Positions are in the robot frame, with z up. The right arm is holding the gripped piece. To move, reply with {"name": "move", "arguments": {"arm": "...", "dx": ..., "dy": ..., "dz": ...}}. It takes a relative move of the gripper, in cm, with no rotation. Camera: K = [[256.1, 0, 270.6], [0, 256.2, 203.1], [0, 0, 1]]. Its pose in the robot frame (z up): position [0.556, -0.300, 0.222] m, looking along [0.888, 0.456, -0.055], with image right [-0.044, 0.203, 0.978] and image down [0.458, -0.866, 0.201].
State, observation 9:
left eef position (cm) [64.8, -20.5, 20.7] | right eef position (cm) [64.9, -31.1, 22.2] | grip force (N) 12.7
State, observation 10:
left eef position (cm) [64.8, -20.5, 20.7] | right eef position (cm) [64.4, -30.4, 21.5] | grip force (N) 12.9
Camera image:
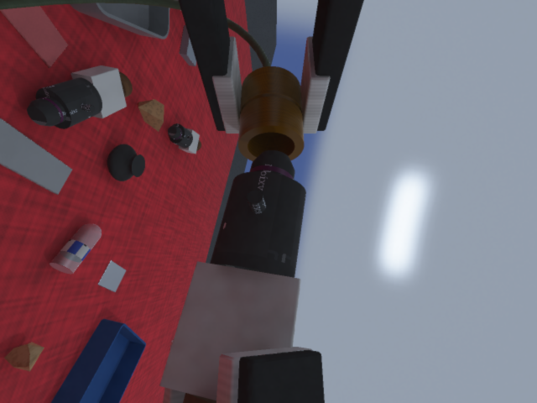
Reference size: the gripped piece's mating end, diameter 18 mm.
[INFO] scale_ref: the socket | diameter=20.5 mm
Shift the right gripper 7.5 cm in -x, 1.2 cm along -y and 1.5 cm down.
{"name": "move", "arguments": {"arm": "right", "dx": -7.5, "dy": -1.2, "dz": -1.5}}

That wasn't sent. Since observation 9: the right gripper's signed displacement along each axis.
[-0.5, 0.7, -0.7]
